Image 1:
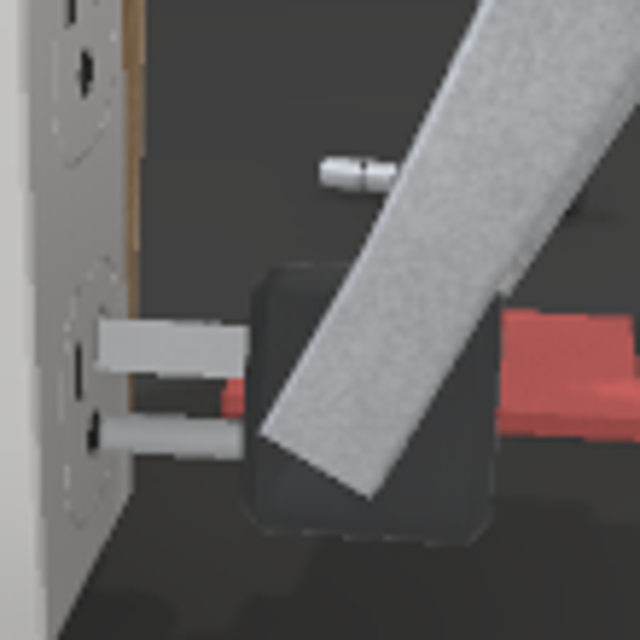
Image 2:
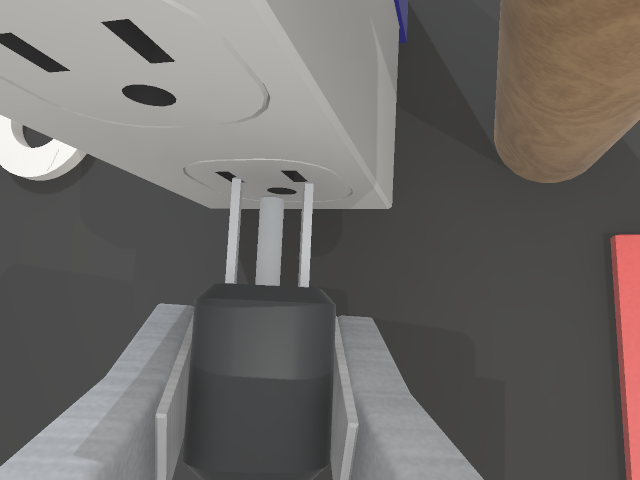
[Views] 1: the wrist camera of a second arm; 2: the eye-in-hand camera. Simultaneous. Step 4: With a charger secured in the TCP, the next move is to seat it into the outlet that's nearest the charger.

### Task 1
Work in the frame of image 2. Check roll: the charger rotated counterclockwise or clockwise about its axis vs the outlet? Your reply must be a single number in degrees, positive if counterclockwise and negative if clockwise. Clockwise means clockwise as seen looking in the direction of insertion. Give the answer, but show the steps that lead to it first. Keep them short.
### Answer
Across its leading end, its midline runs from (235, 187) to (309, 192)
Matched to the outlet, that would run from (238, 191) to (308, 189)
So it's rolled about 21° clockwise
Final answer: -21

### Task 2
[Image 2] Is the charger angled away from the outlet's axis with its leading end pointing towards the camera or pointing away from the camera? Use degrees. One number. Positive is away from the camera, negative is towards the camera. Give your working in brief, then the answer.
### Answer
If it were straight, the charger would be seen about 77° from end-on
It's seen about 76° from end-on
Its tail end leans 77 - 76 = 1° towards the camera, so its leading end points away from the camera
Final answer: 1

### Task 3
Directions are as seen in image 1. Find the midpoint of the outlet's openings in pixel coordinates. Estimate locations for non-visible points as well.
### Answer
(92, 391)

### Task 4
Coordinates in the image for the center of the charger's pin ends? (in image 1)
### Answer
(105, 384)

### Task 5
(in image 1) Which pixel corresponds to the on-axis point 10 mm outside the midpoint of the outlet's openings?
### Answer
(171, 397)

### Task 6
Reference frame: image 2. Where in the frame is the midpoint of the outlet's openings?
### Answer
(271, 183)

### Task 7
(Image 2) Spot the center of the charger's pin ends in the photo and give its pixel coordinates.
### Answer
(272, 190)

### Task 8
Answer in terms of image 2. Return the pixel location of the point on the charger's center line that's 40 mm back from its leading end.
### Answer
(260, 407)

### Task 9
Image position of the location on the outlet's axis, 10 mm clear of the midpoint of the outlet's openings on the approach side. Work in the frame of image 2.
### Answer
(268, 235)

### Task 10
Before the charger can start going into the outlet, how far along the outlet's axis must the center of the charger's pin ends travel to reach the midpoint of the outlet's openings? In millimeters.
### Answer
1.5 mm

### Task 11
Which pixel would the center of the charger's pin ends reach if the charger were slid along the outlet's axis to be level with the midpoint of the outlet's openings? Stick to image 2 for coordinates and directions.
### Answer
(273, 182)

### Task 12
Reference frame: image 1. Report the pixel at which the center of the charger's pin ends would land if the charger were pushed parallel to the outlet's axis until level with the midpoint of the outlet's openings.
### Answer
(93, 383)
